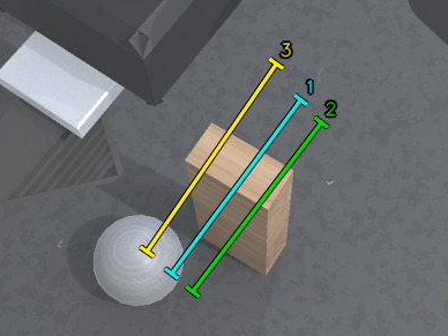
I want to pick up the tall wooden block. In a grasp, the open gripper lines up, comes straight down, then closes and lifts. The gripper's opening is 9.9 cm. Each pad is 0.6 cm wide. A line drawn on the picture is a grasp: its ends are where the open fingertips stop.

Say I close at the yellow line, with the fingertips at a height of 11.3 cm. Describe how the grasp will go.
The fingers miss it, and close on air.
